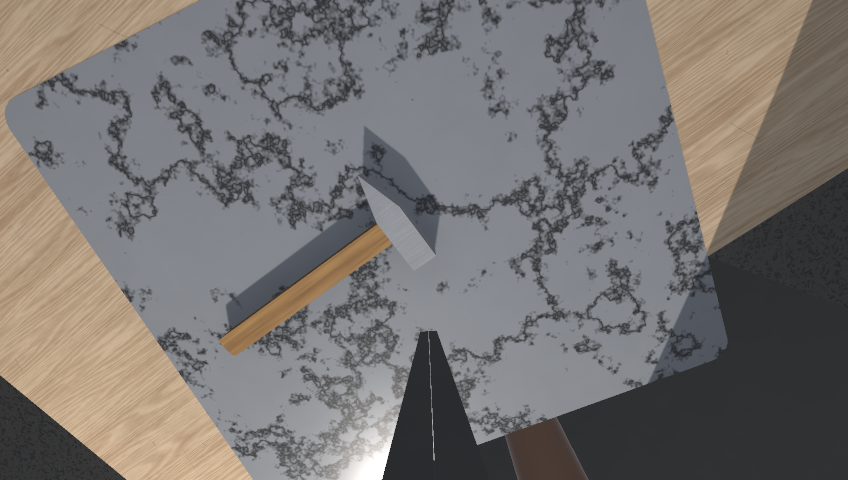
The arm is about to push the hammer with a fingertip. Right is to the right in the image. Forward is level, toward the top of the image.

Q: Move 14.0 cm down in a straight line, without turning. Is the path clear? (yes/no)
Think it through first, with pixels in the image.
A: Path of the gripper's tip: [429, 352] to [424, 242]
Height above the table: 18.4 cm to 4.4 cm
Nothing is in the way.
Answer: yes
